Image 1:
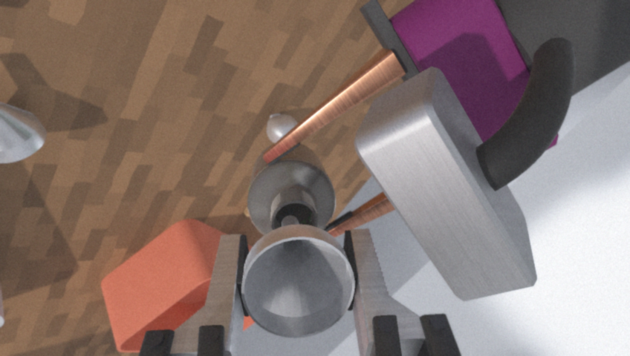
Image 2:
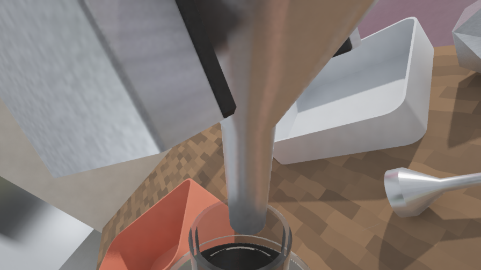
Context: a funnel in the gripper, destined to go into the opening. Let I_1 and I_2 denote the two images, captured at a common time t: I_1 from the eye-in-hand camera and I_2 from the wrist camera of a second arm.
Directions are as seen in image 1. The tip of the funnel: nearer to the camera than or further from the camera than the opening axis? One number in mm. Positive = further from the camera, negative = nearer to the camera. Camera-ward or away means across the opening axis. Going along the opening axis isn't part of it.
-0.5
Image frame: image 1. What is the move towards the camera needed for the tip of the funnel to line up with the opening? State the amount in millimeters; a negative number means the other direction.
-0.5
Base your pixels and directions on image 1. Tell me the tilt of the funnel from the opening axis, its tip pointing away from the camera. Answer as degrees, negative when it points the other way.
0.0
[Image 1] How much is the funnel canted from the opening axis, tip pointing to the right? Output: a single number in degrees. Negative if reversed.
-0.5
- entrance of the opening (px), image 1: [294, 222]
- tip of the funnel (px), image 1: [290, 223]
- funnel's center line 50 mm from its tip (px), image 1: [297, 281]
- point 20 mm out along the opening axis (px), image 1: [297, 241]
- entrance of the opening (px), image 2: [240, 231]
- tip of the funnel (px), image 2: [247, 220]
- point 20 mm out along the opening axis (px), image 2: [240, 150]
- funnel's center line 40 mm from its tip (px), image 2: [249, 17]
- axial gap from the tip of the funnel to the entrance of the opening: 1.4 mm
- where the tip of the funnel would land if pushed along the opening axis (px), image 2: [247, 225]
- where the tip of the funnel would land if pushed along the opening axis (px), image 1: [289, 222]
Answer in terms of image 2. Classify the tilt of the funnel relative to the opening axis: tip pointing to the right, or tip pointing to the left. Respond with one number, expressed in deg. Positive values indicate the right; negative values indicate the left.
+0.3
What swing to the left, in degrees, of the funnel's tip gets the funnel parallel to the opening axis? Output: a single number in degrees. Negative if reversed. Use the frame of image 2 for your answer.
+0.3
